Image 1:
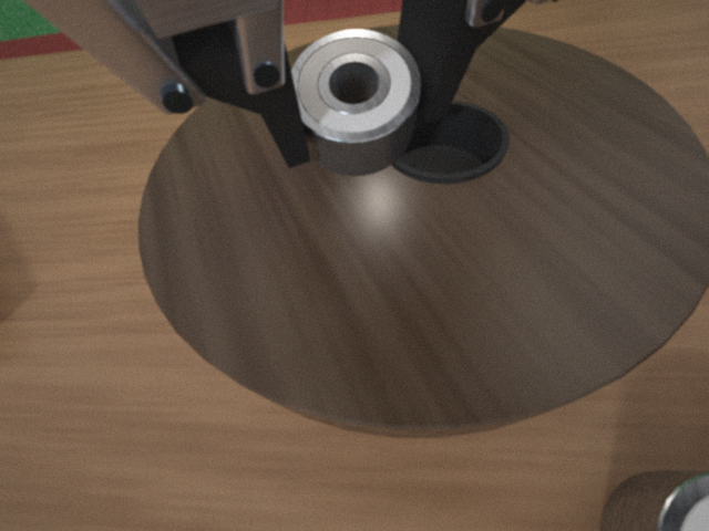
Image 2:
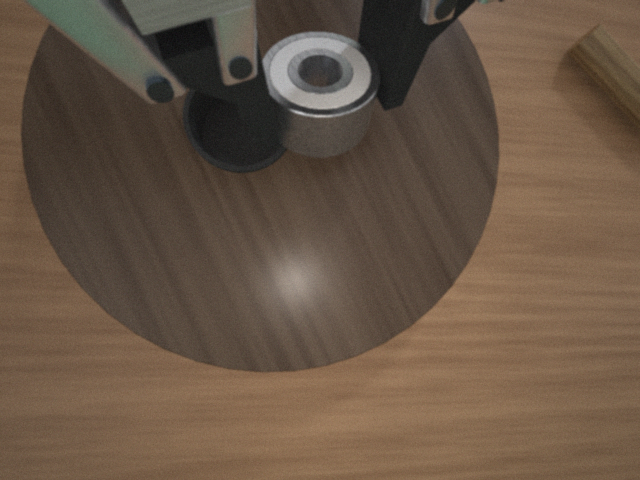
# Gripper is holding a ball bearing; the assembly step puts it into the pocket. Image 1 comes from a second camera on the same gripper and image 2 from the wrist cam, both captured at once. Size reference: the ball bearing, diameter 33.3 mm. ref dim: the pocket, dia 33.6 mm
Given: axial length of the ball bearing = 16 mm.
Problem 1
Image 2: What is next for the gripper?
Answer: Tilt the ball bearing's tail end 3° to the right and 19° toward the viewer, pivoting on its leading end. Shift the ball bearing 0.0258 m to the left and 0.0027 m away from the viewer. Then guide it straight in.
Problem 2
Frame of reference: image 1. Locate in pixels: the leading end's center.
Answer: [356, 125]
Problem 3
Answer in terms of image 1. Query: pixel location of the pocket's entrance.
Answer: [443, 135]
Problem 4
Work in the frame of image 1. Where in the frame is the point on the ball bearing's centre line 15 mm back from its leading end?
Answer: [354, 86]
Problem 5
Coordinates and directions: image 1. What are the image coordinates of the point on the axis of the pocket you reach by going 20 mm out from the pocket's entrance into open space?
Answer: [453, 65]
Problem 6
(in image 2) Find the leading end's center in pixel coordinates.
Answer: [318, 115]
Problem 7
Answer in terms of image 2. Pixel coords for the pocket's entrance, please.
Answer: [240, 116]
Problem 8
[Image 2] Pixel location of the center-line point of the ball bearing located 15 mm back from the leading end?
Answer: [320, 74]
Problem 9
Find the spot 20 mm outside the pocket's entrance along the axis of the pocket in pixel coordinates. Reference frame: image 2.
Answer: [228, 81]
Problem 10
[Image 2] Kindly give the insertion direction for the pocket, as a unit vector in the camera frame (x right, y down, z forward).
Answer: [-0.11, 0.05, 0.99]
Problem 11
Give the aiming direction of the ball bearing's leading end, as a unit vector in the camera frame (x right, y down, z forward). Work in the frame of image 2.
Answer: [-0.04, 0.38, 0.92]
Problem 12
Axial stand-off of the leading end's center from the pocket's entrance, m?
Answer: 0.0057 m
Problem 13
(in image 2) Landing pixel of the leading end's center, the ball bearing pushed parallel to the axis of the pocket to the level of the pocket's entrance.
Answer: [316, 123]
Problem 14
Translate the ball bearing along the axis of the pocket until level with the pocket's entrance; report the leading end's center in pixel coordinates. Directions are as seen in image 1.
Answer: [358, 141]
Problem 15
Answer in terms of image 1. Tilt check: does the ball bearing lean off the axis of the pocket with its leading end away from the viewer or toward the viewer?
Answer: away
